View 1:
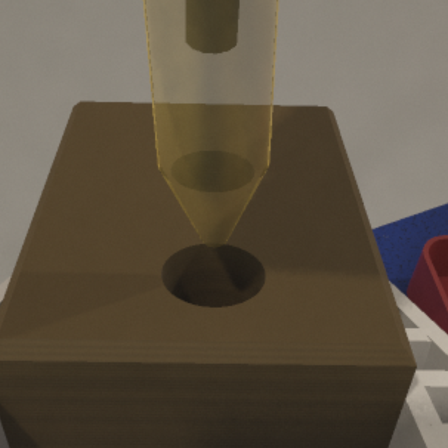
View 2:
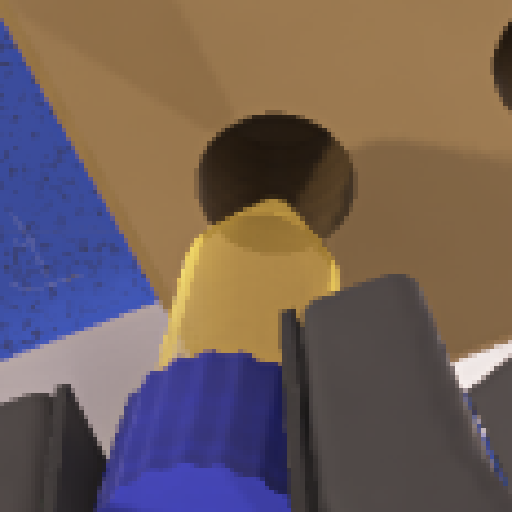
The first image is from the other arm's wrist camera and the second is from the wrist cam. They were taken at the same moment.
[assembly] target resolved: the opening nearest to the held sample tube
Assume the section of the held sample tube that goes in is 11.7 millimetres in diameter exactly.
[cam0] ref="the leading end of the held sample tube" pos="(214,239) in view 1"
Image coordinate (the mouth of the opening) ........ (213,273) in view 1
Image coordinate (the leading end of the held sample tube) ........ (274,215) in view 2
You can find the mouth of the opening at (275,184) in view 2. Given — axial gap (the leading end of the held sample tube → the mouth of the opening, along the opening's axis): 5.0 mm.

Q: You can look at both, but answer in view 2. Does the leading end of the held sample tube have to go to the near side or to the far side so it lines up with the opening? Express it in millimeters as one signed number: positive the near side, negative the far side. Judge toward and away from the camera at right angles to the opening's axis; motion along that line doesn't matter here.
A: 0.0

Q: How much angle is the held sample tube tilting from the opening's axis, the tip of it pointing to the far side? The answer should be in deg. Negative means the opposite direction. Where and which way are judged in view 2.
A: 0

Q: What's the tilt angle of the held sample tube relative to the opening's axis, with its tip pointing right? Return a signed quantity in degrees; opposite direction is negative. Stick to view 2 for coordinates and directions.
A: 5

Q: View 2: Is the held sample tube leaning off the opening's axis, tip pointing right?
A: Yes
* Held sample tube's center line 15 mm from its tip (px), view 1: (212,119)
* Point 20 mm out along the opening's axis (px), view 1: (218,115)
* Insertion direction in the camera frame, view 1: [-0.02, 0.72, 0.69]
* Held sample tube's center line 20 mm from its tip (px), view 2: (247,351)
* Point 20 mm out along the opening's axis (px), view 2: (271,315)
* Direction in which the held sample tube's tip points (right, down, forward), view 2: [0.13, -0.44, 0.89]
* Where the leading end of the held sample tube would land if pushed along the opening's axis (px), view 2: (275,185)
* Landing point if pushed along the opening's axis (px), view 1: (213,273)

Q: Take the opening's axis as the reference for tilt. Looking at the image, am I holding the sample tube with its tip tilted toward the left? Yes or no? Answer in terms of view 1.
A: No
